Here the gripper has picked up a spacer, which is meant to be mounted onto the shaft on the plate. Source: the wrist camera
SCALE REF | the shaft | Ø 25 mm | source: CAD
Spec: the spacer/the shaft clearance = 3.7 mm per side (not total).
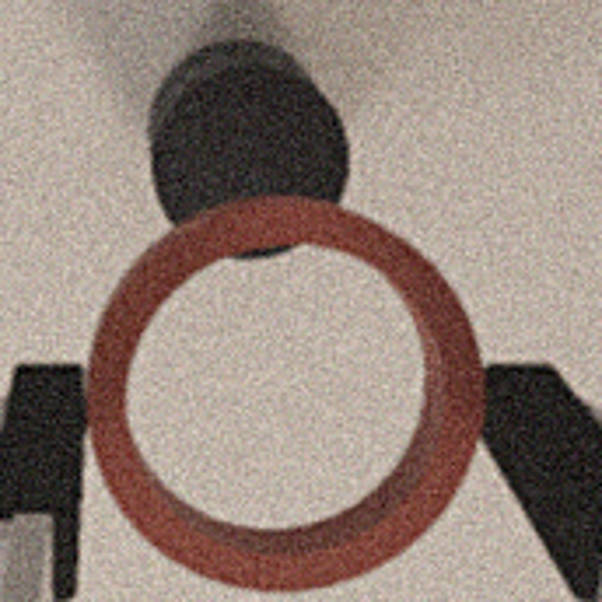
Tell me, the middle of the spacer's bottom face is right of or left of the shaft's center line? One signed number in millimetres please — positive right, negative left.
-5.1

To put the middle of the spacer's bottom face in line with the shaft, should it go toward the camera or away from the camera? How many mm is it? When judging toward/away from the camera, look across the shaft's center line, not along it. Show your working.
Leading end at (274, 383), shaft at (250, 165)
Gap along the axis ≈ 31.2 mm
Pushed straight on, it lands at (248, 289)
Its miss has a component of 116.8 px away from the camera
Scale that way ≈ 7.52 px/mm
Offset = 116.8 / 7.52 = 15.5 mm
So: Toward, 15.5 mm

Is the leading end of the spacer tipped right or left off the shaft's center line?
Left

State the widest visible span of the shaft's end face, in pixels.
201 px

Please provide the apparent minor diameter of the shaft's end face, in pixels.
192 px

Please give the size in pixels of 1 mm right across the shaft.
8.1

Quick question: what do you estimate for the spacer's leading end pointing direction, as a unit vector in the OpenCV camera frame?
[-0.03, -0.17, 0.99]

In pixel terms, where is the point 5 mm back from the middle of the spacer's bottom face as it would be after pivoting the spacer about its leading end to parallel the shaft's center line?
(279, 402)
